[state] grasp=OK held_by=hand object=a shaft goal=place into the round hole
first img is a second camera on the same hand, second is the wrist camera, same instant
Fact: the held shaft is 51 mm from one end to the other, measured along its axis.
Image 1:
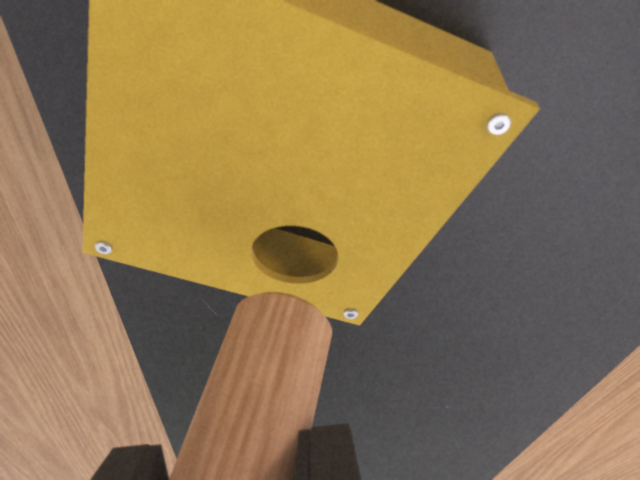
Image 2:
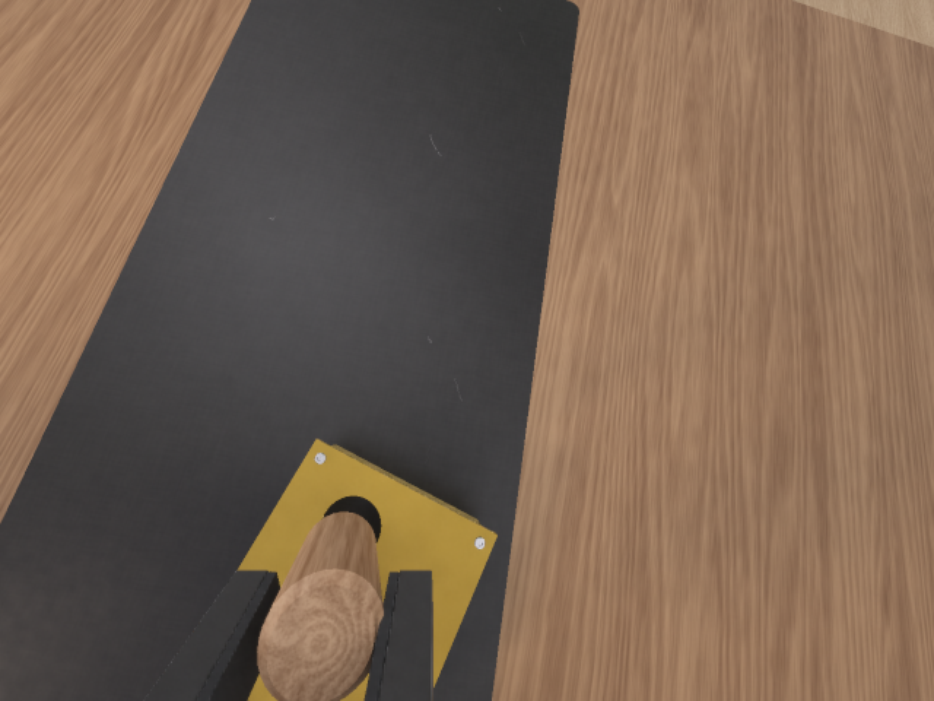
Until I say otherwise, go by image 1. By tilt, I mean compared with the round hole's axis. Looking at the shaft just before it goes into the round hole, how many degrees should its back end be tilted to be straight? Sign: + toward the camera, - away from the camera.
+2°
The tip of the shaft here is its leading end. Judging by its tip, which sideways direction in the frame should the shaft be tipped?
Left
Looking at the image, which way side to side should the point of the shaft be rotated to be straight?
Left
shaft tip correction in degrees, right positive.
-9
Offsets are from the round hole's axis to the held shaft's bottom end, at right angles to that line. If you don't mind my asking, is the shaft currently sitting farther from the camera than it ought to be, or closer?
closer
